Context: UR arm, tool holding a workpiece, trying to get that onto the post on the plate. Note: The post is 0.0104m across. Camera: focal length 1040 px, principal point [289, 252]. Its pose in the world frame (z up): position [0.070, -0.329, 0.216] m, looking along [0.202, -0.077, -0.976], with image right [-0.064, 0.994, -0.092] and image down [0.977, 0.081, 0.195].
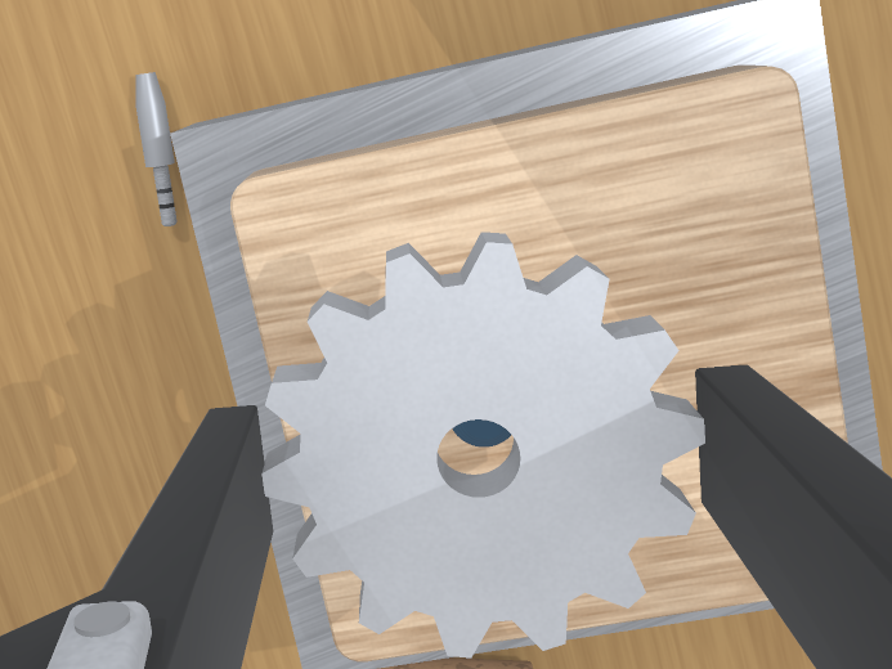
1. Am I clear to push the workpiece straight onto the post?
Not yet. Move the workpiece 2 mm right. Then slide it straight on.

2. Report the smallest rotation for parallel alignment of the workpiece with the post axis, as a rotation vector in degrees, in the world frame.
[0, 0, 0]

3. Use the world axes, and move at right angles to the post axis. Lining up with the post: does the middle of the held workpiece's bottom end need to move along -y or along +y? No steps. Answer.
+y

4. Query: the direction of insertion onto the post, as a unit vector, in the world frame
[0.00, 0.00, -1.00]

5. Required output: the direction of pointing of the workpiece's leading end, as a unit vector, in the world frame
[0.00, 0.00, -1.00]

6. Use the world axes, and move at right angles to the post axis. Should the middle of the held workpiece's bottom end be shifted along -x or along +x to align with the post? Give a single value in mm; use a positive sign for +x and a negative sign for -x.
-1
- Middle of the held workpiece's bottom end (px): [473, 437]
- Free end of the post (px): [485, 418]
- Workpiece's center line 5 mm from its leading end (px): [476, 451]
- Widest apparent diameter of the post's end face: 44 px
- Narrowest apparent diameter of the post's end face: 41 px
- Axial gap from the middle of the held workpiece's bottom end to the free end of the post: 6 mm
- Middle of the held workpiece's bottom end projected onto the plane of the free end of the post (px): [470, 421]
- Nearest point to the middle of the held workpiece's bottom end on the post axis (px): [489, 435]
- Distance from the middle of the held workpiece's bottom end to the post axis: 2 mm
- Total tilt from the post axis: 0 deg
